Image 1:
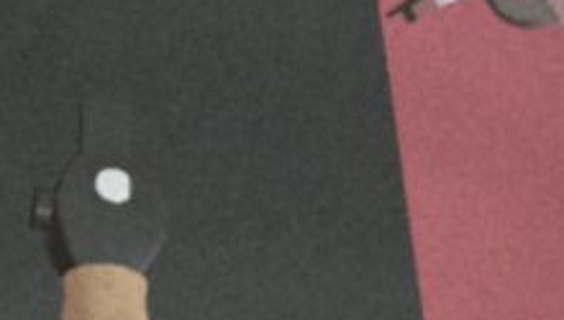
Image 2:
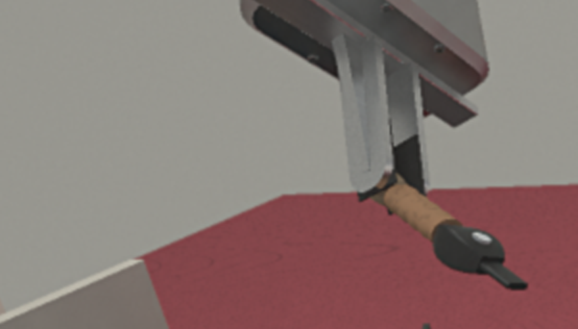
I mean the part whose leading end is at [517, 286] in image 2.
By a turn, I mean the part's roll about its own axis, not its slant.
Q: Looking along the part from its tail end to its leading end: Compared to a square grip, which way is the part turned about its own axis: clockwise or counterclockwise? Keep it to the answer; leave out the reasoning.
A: Clockwise
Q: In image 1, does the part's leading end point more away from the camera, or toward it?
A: Away
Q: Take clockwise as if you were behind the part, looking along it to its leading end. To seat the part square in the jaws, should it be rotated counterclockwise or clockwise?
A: Counterclockwise
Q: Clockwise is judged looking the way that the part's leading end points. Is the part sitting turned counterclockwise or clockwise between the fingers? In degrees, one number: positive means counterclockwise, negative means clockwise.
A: -14
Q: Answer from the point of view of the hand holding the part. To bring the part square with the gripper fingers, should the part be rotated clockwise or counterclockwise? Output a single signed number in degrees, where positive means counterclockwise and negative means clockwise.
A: 14
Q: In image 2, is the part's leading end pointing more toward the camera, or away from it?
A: Toward
